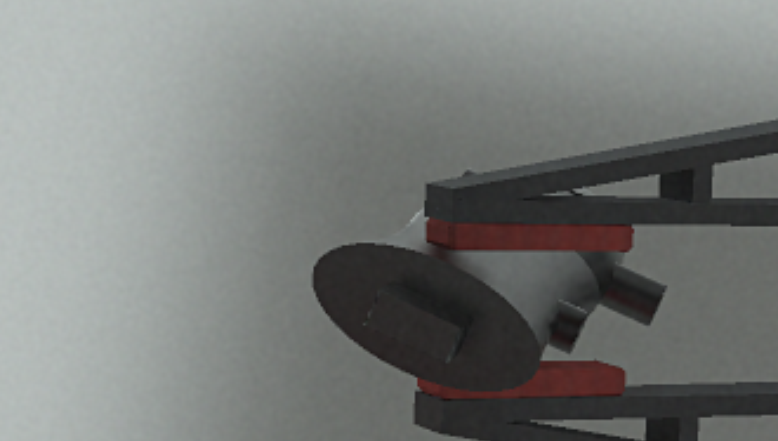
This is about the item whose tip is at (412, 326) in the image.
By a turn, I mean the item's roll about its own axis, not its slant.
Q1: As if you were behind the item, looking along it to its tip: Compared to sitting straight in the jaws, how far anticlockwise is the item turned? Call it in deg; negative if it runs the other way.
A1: +21
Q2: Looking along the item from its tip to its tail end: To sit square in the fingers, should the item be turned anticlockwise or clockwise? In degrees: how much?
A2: 21° anticlockwise
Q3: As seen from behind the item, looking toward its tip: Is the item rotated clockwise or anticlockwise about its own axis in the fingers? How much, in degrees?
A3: 21° anticlockwise
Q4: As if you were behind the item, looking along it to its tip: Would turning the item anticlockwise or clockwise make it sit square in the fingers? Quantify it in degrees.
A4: 21° clockwise
